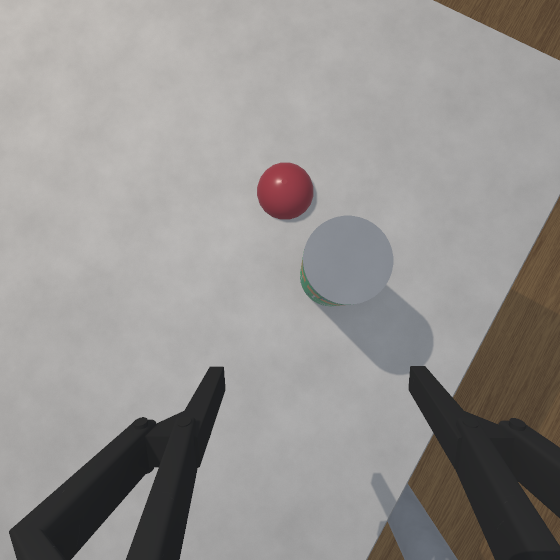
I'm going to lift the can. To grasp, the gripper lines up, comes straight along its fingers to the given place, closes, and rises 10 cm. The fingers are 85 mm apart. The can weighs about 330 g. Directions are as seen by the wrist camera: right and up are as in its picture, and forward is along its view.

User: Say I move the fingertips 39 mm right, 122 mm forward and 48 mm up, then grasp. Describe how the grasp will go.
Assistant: It's held firmly, and lifts cleanly.

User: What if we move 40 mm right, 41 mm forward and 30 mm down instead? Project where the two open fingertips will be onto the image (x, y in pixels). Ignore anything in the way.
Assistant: [304, 410] and [451, 410]

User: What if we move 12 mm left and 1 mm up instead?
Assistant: [199, 376] and [383, 376]

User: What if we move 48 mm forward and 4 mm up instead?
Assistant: [237, 349] and [379, 348]

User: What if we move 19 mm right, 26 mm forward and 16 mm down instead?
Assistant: [267, 393] and [426, 393]
